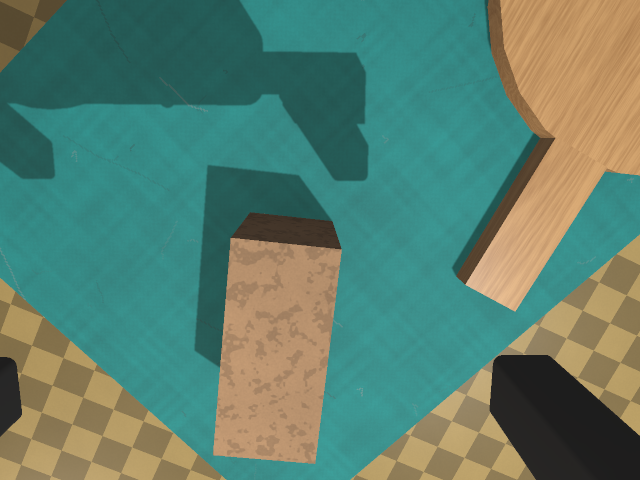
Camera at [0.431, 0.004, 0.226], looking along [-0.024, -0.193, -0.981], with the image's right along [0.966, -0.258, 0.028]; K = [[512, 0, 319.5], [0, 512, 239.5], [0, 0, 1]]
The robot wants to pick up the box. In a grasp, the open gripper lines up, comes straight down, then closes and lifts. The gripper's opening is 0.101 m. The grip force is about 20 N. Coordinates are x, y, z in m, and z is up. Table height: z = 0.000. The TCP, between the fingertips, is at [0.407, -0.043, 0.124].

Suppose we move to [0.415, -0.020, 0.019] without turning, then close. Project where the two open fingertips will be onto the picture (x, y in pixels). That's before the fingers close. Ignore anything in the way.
[159, 208] and [407, 209]

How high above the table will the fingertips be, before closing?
0.019 m

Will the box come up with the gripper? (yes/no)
no

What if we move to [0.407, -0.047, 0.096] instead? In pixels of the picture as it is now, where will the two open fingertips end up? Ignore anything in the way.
[81, 350] and [457, 348]

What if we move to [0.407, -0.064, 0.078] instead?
[125, 377] and [450, 375]
